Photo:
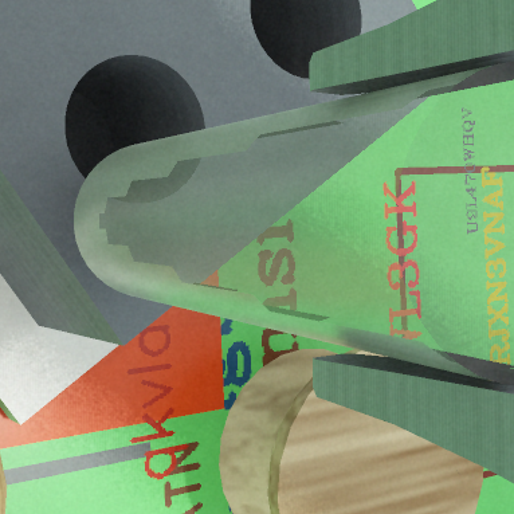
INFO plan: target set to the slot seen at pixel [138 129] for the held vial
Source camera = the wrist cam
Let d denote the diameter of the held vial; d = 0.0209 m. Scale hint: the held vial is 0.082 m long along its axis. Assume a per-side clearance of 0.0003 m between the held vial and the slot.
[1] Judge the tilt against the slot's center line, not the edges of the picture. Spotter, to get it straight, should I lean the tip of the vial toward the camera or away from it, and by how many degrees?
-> Toward the camera, 7°
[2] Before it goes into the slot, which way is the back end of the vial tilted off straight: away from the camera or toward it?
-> The back end is tilted 7° toward the camera.
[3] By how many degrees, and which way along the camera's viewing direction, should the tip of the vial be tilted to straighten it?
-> 7° toward the camera
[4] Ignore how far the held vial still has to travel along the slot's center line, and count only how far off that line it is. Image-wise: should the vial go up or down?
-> Up
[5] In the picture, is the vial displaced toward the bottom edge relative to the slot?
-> Yes
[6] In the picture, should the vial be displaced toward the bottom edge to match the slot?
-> No
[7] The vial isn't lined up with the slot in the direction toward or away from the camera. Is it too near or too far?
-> Too near
